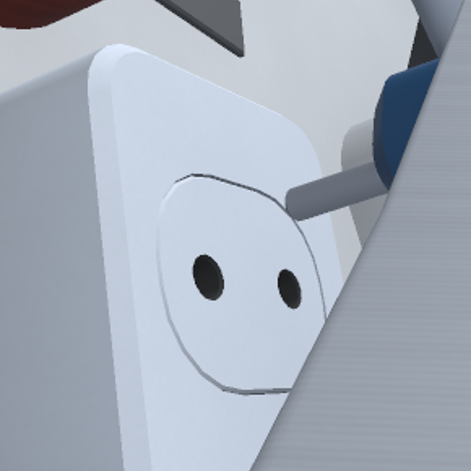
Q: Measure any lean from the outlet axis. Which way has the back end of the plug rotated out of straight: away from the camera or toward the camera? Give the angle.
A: Toward the camera, 2°
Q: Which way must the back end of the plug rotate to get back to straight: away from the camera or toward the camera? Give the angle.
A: Away from the camera, 2°
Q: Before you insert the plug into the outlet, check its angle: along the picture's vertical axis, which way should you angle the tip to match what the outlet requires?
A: Down
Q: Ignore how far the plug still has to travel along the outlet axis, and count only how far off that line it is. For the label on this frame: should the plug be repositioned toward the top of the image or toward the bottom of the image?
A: Bottom
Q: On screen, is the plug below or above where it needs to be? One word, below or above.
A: above
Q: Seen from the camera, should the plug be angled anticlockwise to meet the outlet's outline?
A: Yes
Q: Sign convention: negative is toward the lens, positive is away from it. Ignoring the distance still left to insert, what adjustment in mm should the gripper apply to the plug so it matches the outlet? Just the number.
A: 2
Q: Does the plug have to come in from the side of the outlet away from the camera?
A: No
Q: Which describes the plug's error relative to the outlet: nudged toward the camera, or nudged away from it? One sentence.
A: It's nudged toward the camera.
